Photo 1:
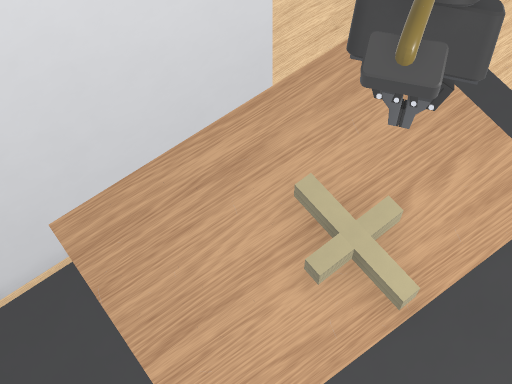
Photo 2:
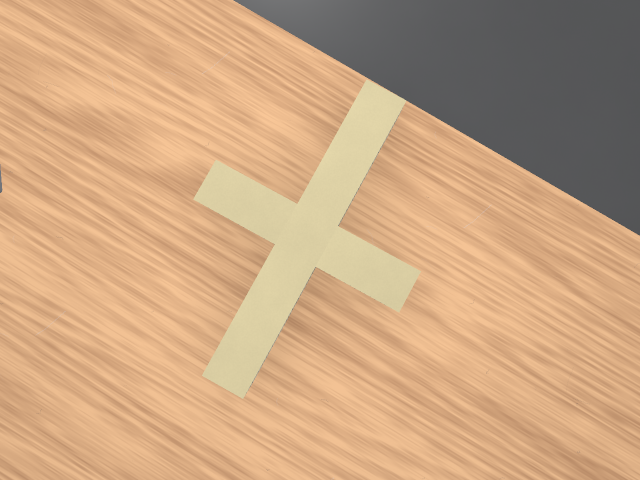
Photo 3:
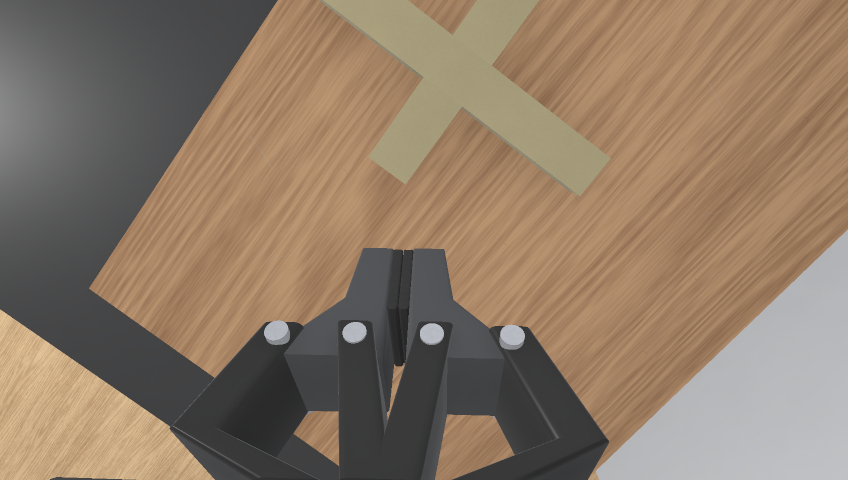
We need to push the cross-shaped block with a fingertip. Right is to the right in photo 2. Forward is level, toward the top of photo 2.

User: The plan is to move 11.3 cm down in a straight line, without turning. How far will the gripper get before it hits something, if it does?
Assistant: All the way
